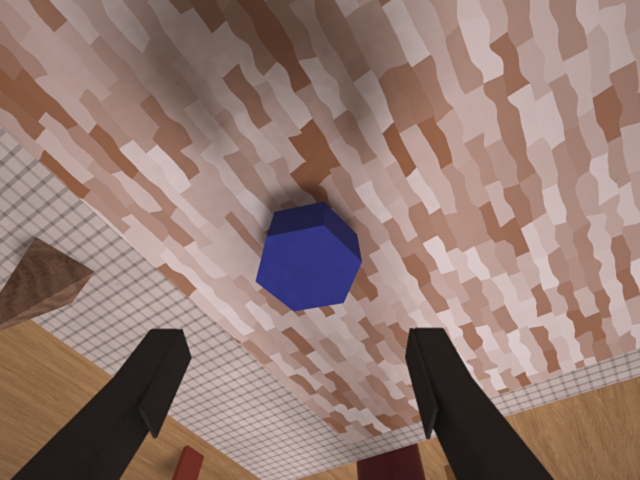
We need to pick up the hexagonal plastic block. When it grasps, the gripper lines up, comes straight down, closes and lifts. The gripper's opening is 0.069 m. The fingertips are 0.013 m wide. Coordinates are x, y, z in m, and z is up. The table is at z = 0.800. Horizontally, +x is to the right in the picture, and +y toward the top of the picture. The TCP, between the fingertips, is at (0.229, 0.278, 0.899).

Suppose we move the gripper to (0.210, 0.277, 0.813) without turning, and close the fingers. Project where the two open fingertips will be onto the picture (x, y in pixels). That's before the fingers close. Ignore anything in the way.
(210, 222) and (335, 220)

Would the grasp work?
No

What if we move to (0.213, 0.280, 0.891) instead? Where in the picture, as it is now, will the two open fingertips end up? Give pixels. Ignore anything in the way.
(147, 319) and (353, 318)

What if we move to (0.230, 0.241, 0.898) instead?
(211, 409) and (395, 409)
